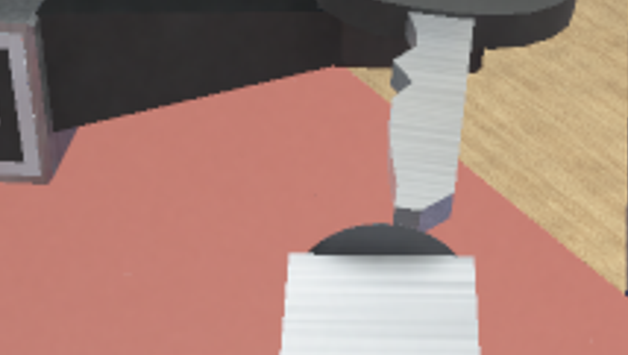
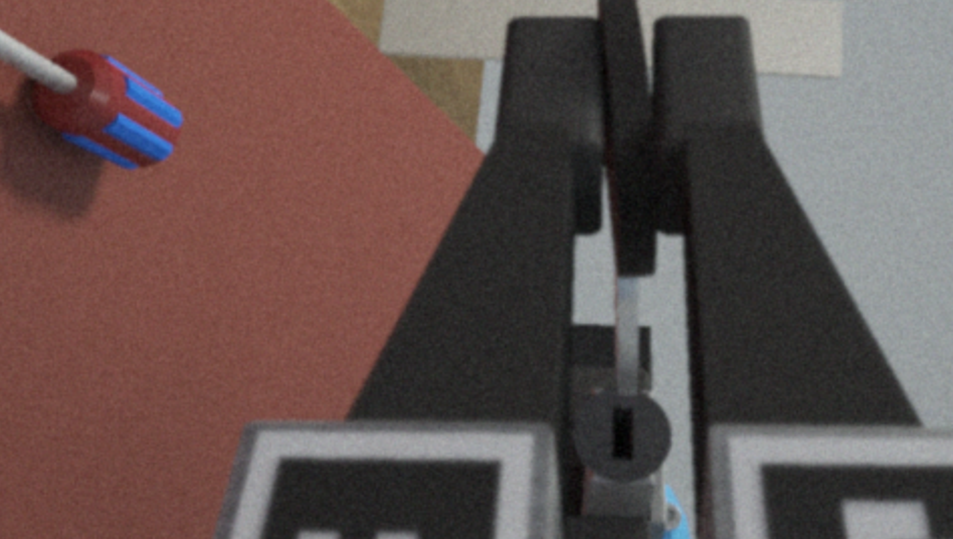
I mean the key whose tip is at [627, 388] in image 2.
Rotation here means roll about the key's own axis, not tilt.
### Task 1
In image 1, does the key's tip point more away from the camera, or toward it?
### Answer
toward
